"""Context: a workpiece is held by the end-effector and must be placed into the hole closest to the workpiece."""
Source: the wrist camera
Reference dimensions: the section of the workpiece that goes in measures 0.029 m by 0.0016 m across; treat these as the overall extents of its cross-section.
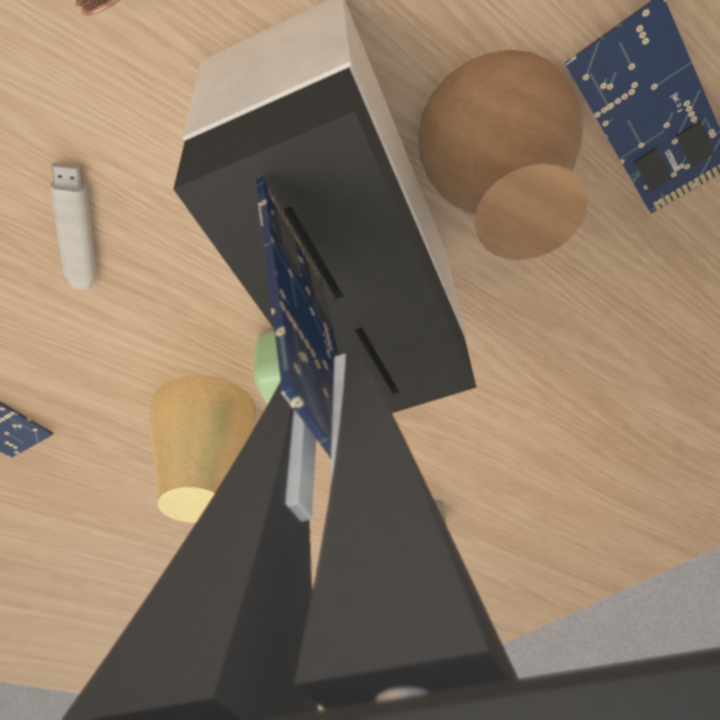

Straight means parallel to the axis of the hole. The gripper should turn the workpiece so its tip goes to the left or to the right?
So the tip goes to the right.
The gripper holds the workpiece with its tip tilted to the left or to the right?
The tip is tilted to the left.
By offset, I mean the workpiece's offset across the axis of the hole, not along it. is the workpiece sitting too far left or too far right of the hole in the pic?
too far left
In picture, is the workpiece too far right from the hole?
No
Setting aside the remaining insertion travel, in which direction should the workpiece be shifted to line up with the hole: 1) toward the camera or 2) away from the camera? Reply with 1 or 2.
2
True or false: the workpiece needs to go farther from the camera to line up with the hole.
True
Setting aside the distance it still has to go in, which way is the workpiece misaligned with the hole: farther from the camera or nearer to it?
Nearer
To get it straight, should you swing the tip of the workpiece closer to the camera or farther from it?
closer
